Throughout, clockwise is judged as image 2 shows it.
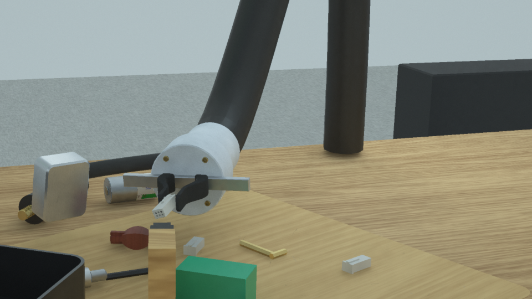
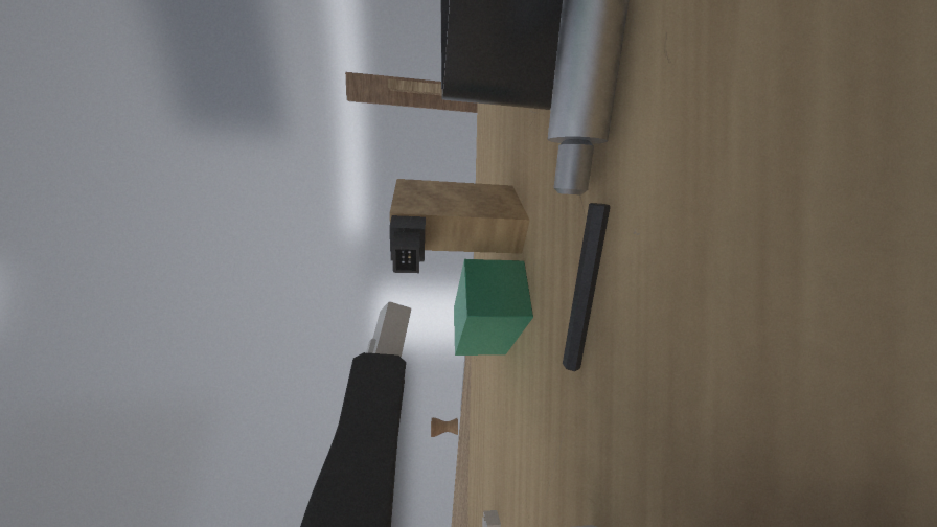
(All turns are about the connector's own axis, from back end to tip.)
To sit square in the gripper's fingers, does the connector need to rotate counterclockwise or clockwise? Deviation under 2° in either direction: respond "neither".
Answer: Counterclockwise
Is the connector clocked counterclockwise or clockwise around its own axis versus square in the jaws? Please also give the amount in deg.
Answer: Clockwise, 19°
